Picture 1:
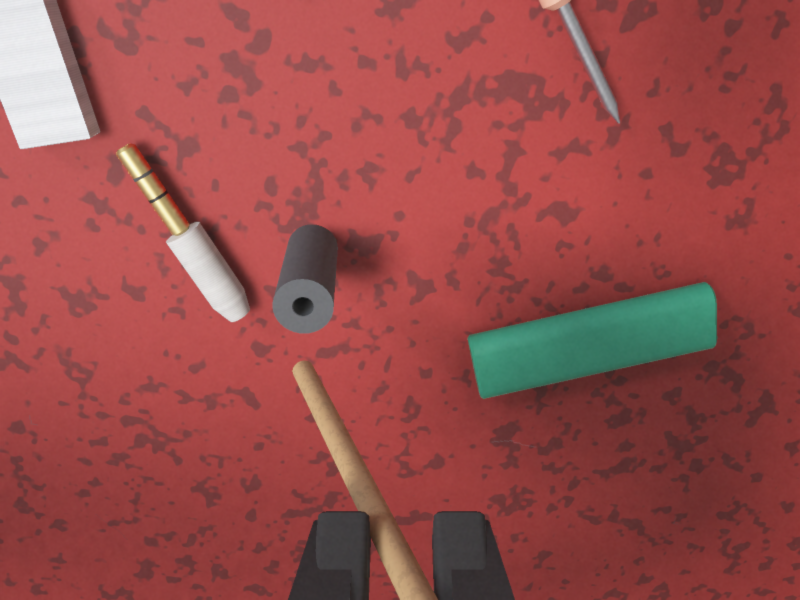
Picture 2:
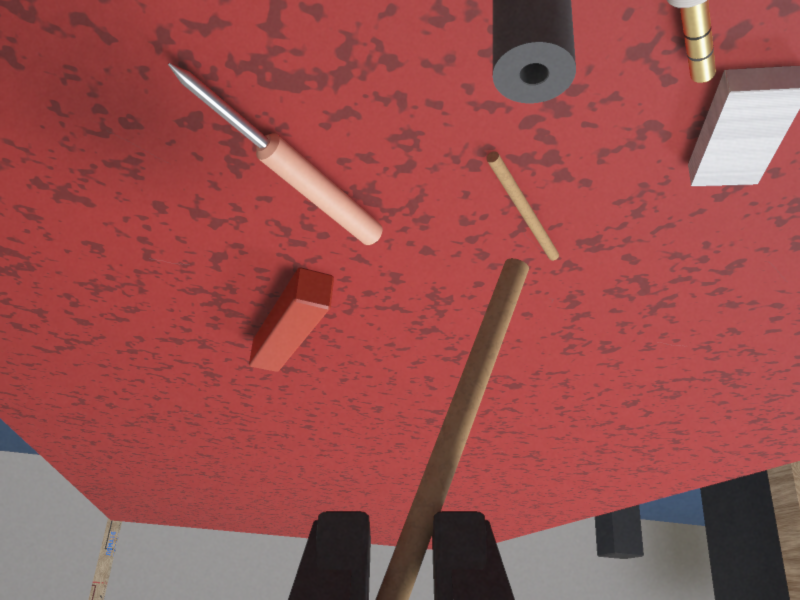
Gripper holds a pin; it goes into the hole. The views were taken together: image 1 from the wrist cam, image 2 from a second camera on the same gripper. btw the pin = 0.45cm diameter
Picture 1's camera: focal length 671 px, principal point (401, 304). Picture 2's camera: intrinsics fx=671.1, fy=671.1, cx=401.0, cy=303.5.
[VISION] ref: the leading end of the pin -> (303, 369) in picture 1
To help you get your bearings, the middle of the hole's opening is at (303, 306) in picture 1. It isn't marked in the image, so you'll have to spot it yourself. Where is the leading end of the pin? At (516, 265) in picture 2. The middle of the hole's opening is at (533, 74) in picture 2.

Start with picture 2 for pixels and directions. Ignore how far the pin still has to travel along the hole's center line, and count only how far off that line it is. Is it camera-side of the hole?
No.
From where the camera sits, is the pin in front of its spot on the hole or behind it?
behind
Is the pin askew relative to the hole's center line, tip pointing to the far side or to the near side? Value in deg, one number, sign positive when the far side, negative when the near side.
4
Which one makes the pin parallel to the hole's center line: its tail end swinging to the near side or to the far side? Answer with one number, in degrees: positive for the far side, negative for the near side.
4
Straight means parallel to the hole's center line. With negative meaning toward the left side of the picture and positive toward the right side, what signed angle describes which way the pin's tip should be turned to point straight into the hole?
-18°
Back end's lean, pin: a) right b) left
b
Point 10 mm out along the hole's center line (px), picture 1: (300, 324)
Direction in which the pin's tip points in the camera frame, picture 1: [-0.37, -0.42, 0.83]
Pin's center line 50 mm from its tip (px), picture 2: (416, 533)
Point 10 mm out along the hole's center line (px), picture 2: (535, 112)
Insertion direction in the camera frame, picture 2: [0.06, -0.90, 0.44]
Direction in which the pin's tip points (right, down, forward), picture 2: [0.37, -0.83, 0.42]
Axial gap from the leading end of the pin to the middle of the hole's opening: 4.1 cm
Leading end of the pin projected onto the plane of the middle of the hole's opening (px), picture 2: (513, 92)
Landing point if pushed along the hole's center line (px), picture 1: (314, 288)
